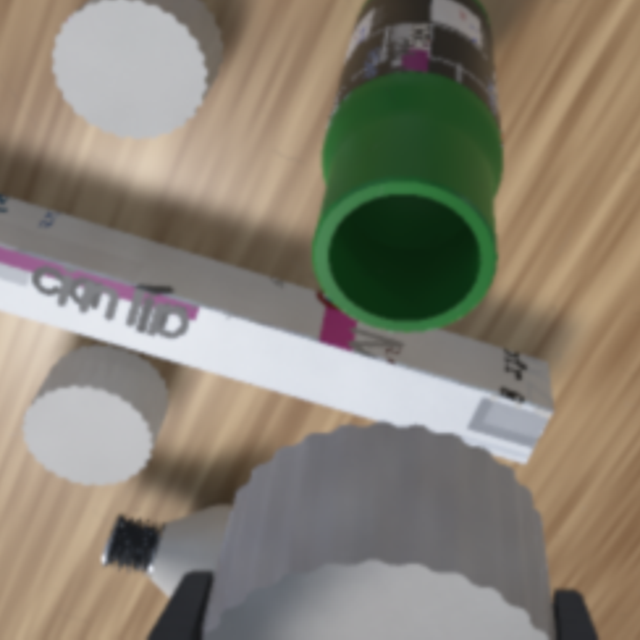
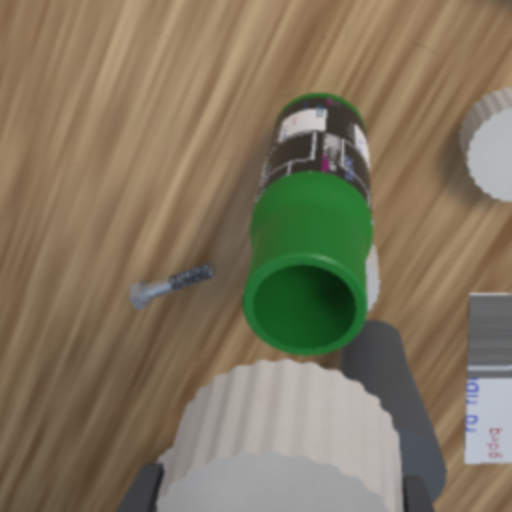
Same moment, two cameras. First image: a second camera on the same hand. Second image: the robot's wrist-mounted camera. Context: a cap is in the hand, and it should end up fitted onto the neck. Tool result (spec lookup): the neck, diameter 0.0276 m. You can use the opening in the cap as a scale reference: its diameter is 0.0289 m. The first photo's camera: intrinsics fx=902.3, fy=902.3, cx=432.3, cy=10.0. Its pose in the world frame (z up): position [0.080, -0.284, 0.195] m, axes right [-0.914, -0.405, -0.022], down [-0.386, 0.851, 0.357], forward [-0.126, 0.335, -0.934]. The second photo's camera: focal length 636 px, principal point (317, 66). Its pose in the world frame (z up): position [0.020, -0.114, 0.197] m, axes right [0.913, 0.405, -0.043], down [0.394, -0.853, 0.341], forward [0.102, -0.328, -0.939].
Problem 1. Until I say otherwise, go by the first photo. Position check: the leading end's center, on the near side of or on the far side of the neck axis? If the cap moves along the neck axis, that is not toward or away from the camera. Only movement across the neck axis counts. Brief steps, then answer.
The first photo: leading end at (385, 540), neck at (404, 259)
The second photo: leading end at (288, 447), neck at (304, 307)
Let g be the gap along the axis, d the offset away from the first photo's camera, and s the offset to the right in the first photo
s ≈ 0.5 mm
In the first photo it looks 29.6 mm out along the axis: 0.59 g + 0.8 d = 29.6
In the second photo it looks 20.4 mm out along the axis: 0.65 g - 0.76 d = 20.4
Solving: g = 40.1 mm, d = 7.4 mm
Answer: far side
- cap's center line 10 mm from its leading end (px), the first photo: (380, 633)
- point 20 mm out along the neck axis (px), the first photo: (396, 356)
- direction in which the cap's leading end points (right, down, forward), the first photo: [0.00, -0.37, 0.93]
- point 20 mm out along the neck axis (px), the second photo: (297, 381)
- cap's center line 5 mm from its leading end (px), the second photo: (285, 477)
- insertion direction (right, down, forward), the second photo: [0.04, -0.34, 0.94]
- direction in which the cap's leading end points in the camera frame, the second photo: [0.06, -0.32, 0.94]
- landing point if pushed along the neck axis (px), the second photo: (304, 279)
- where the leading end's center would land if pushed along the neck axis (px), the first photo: (404, 300)
